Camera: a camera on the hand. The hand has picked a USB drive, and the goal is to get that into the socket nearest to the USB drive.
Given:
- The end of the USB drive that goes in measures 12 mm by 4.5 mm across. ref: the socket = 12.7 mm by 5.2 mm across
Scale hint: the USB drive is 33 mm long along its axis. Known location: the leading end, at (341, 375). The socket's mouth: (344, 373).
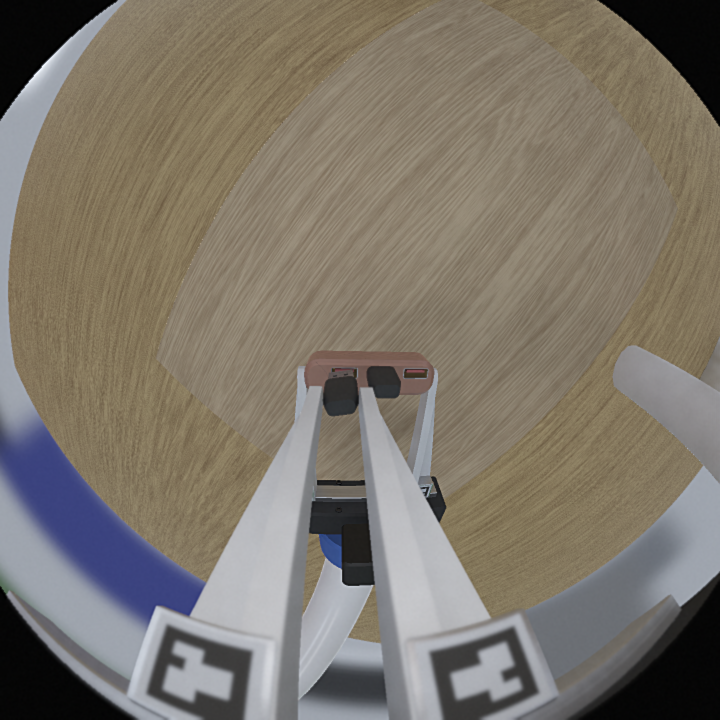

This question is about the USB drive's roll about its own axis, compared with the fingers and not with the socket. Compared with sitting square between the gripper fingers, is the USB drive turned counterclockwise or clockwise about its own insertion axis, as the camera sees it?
Counterclockwise
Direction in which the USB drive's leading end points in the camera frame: [-0.05, -0.31, 0.95]
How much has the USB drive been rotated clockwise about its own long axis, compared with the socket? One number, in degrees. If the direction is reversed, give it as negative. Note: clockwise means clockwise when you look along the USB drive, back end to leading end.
-9
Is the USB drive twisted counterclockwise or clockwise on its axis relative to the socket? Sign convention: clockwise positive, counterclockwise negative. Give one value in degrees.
-9
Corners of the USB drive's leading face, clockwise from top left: (328, 372), (352, 369), (354, 377), (330, 380)
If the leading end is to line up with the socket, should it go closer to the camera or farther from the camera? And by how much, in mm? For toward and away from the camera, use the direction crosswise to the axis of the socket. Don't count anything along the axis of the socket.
0.3 mm closer
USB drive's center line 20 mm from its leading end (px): (340, 393)
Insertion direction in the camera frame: [-0.05, -0.31, 0.95]
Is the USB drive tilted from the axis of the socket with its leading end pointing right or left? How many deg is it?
0 degrees
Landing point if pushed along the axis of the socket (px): (341, 373)
